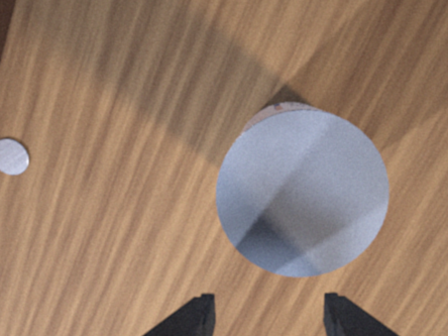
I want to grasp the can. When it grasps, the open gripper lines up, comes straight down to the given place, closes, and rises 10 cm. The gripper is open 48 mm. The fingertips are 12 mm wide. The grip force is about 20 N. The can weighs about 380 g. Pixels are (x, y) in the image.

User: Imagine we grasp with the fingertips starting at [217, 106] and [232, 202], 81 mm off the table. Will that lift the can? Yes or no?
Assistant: No
